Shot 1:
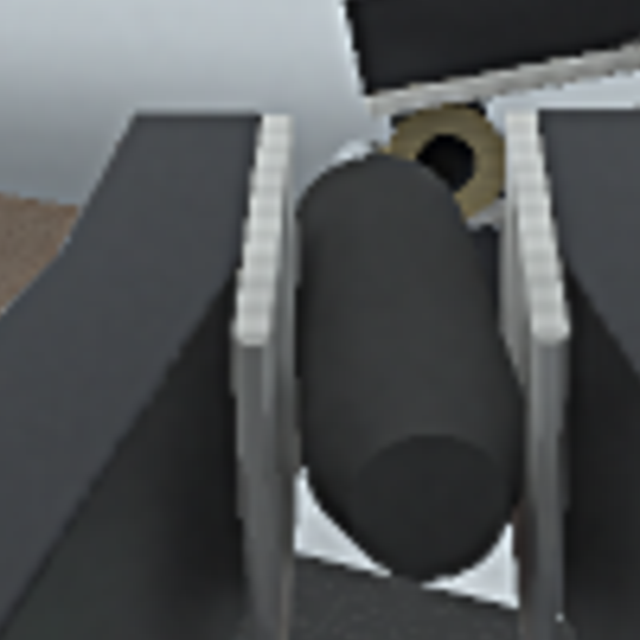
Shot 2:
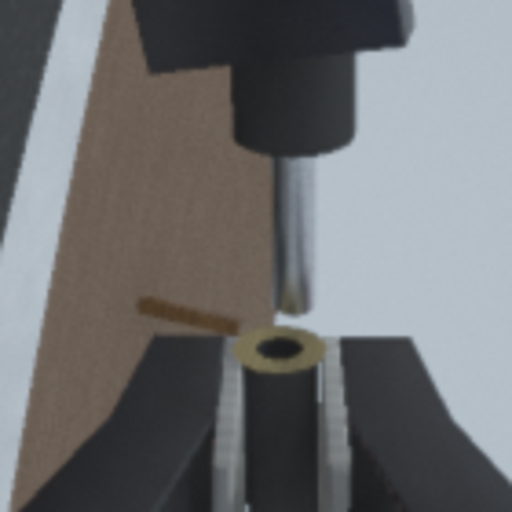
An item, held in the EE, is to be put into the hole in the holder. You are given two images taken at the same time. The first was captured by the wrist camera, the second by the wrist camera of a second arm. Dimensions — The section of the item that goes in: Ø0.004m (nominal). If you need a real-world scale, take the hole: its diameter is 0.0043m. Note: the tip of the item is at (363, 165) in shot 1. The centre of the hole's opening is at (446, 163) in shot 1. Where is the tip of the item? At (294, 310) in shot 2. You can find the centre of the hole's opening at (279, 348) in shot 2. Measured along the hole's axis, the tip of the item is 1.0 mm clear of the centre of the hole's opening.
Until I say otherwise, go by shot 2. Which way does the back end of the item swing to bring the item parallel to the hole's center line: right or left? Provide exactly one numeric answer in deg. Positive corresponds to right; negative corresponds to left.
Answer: 0
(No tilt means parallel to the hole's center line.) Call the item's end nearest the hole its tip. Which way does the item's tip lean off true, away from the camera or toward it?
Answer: Away
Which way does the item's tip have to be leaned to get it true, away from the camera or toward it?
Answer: Toward
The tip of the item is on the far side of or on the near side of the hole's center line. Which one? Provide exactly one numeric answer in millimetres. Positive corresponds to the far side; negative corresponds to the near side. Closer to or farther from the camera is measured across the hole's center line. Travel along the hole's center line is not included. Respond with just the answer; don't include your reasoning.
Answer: 5.5
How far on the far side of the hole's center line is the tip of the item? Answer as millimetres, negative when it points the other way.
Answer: 5.5
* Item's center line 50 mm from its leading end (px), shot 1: (414, 433)
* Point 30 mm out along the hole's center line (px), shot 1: (468, 305)
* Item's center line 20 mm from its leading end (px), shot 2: (293, 112)
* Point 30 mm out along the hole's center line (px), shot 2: (275, 27)
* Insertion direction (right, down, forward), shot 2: [0.01, 0.89, 0.46]
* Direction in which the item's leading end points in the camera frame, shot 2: [0.00, 0.87, 0.50]
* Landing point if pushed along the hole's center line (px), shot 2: (294, 319)
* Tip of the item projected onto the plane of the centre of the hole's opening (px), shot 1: (363, 161)
